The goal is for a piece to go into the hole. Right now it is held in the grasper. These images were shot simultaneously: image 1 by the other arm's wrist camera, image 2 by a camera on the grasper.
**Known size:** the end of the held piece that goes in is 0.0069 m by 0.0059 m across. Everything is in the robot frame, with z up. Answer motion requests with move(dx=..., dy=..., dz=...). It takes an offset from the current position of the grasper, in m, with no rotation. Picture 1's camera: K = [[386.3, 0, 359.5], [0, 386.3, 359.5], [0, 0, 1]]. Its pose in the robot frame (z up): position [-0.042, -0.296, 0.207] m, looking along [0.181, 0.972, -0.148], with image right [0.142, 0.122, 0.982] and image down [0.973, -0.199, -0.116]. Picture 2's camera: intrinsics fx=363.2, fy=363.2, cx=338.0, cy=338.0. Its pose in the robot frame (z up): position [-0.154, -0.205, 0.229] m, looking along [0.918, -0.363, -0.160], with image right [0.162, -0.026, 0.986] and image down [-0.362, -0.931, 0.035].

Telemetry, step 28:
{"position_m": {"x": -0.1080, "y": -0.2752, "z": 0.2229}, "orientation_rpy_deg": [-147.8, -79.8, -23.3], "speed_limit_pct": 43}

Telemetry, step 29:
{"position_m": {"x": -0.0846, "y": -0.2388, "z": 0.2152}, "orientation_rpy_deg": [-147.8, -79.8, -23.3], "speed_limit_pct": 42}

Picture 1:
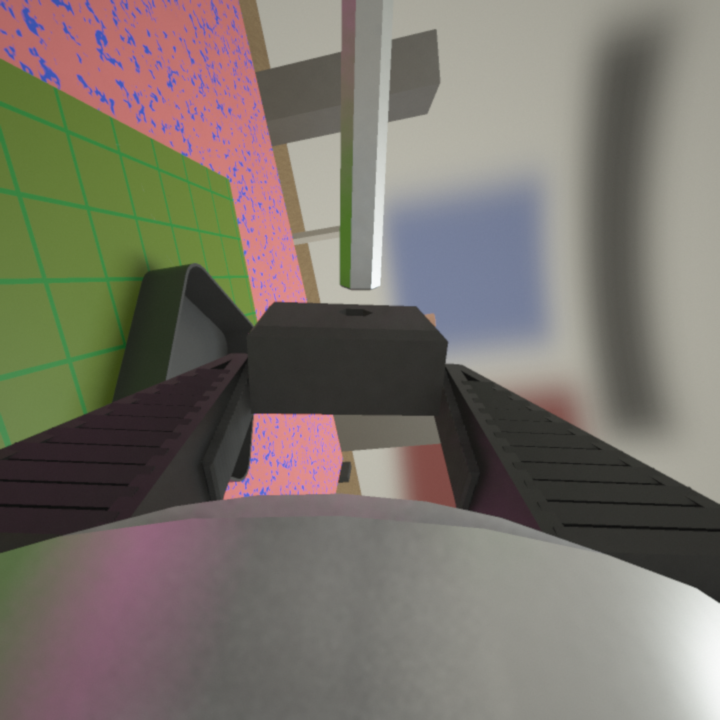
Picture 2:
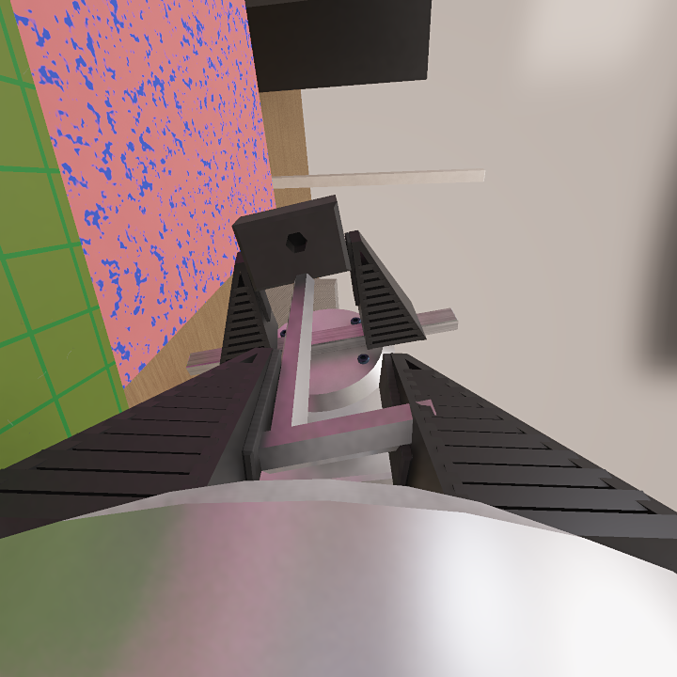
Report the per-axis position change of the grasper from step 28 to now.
{"x": 0.0234, "y": 0.0364, "z": -0.0077}

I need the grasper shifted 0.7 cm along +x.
move(dx=0.0070, dy=0.0000, dz=0.0000)

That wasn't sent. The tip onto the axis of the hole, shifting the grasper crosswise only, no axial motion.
move(dx=-0.0019, dy=0.0108, dz=-0.0016)
